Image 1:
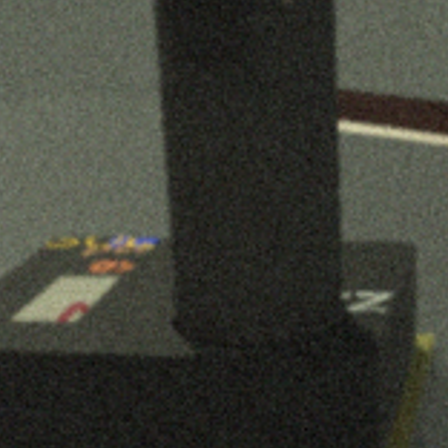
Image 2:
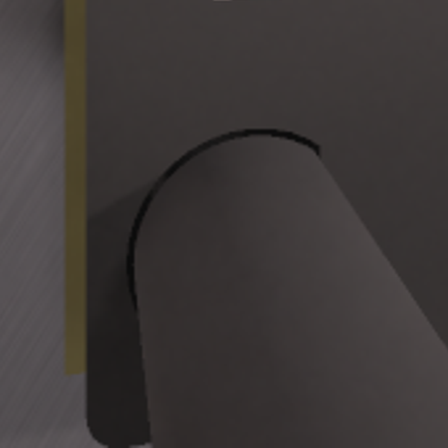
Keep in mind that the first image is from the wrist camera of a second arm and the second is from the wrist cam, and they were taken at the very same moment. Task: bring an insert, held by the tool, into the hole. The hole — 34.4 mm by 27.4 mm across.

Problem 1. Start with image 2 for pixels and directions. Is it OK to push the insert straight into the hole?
Yes. It's lined up and straight, so guide it straight in.
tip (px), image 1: x=260, y=316
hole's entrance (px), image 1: x=259, y=317
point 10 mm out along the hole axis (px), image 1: x=257, y=267
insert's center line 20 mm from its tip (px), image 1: x=255, y=215
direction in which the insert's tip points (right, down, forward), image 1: [0.04, 0.95, 0.32]
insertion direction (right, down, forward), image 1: [0.04, 0.95, 0.32]
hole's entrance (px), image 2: x=250, y=249
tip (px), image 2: x=250, y=250
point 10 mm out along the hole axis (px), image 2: x=264, y=286
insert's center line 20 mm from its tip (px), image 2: x=280, y=330
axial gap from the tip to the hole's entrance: 0 mm
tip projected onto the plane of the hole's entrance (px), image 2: x=250, y=250
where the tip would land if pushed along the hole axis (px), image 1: x=260, y=317
